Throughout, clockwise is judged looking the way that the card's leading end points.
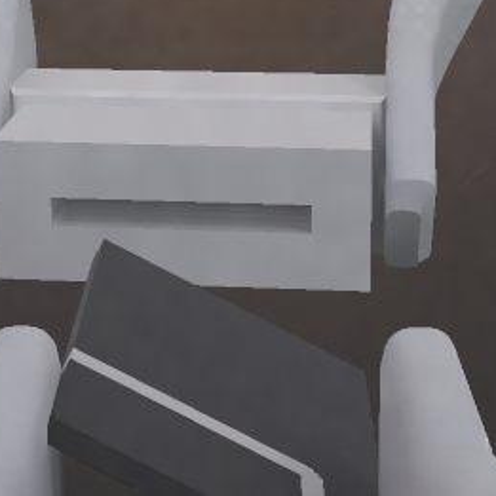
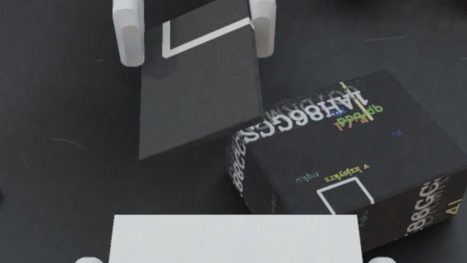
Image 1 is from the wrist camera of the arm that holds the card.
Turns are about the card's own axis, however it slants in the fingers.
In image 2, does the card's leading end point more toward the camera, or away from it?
toward

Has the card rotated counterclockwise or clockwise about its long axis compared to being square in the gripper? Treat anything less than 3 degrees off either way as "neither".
clockwise

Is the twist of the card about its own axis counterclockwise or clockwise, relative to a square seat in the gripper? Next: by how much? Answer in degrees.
clockwise, 28 degrees
